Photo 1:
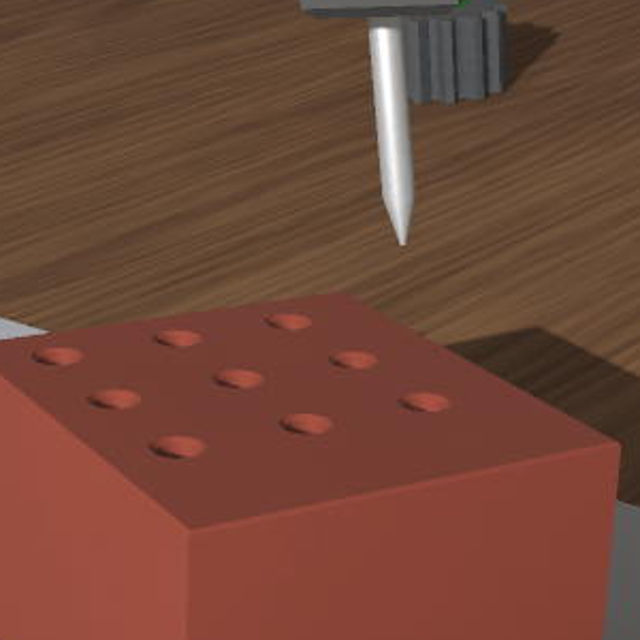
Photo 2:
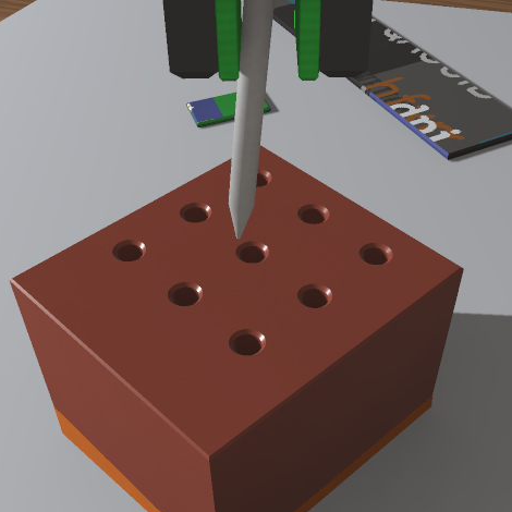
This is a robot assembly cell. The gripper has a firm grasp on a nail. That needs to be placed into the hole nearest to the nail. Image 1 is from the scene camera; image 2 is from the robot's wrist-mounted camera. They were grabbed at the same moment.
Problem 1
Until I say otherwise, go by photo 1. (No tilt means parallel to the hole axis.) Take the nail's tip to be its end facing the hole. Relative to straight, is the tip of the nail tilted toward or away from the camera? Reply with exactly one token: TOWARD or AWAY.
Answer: TOWARD

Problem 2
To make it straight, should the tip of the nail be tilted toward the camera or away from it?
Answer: The tip should be tilted 8° away from the camera.

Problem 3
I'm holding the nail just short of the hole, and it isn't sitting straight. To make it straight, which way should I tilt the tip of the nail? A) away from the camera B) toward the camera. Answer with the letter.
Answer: A

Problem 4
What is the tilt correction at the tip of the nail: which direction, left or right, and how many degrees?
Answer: Left, 8°

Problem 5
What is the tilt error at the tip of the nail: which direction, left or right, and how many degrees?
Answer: Right, 8°

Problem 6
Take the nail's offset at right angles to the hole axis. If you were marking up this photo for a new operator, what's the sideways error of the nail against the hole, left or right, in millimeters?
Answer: Left, 3.2 mm
